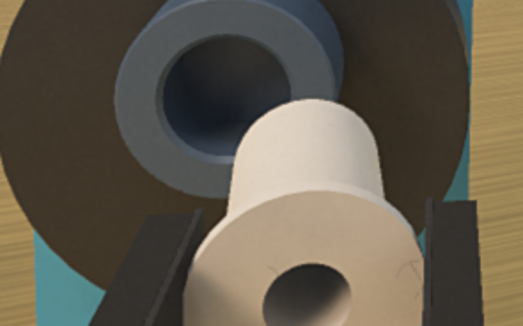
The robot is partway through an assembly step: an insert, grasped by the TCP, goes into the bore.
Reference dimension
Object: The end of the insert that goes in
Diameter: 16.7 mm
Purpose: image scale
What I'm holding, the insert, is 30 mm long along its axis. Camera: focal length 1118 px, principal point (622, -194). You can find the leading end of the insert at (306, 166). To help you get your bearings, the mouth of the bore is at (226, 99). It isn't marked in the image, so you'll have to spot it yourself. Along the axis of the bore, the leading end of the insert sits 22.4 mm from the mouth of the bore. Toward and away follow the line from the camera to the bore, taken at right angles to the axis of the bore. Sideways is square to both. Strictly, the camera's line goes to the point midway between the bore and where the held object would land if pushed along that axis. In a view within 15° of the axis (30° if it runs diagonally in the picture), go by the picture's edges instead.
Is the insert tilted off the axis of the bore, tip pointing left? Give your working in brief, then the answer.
Tip at (306, 166)
30 mm back along its center line: (307, 303)
If it were straight, that would be at (268, 305)
The difference has a component of 35.8 px right
At about 10.71 px/mm, that's 35.8 / 10.71 = 3.3 mm
Its rear end leans asin(3.3 / 30) = 6° that way, so its tip points left
Answer: yes

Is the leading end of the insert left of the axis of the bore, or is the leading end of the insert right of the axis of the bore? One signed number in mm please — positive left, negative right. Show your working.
Tip at (306, 166), bore at (226, 99)
Gap along the axis ≈ 22.4 mm
Pushed straight in, it lands at (326, 96)
Its miss has a component of 92.1 px right
Scale that way ≈ 7.36 px/mm
Offset = 92.1 / 7.36 = 12.5 mm
Answer: -12.5

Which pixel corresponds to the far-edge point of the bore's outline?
(204, 155)

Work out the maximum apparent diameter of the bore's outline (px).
129 px

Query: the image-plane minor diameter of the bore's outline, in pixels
118 px

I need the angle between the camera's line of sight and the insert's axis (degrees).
25°

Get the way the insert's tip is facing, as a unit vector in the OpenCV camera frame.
[-0.27, -0.13, 0.95]
